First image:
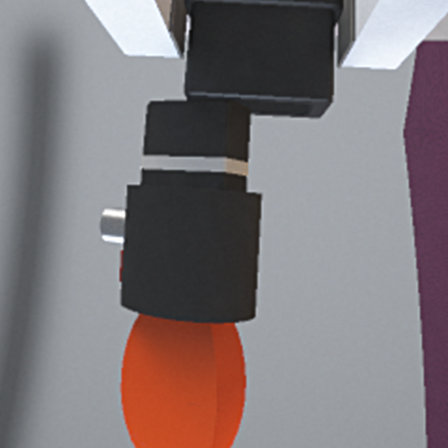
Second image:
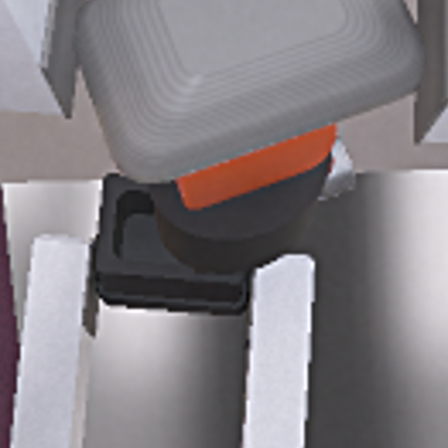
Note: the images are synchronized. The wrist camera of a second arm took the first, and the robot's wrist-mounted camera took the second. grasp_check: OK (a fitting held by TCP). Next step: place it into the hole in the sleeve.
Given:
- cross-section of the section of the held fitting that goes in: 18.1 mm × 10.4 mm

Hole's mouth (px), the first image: (257, 107)
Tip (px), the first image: (199, 104)
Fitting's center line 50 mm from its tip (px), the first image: (184, 365)
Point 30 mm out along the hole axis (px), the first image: (249, 266)
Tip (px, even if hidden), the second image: (235, 234)
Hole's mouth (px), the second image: (172, 228)
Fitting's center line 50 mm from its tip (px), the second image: (242, 139)
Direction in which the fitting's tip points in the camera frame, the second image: [-0.03, 0.34, 0.94]
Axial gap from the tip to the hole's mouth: 0 mm
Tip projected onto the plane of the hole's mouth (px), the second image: (235, 234)
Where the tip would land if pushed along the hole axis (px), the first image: (199, 104)

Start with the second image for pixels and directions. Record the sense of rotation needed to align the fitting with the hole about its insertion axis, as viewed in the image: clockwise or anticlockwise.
clockwise

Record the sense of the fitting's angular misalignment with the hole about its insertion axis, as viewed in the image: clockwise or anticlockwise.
anticlockwise

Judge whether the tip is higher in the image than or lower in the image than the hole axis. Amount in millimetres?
Lower, 1 mm

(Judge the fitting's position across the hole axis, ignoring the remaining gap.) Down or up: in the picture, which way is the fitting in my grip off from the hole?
down

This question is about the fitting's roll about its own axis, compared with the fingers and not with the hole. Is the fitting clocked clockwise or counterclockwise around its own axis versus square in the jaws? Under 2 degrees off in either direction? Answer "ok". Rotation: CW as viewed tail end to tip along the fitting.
Counterclockwise

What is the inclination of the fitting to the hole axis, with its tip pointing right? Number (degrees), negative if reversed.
0
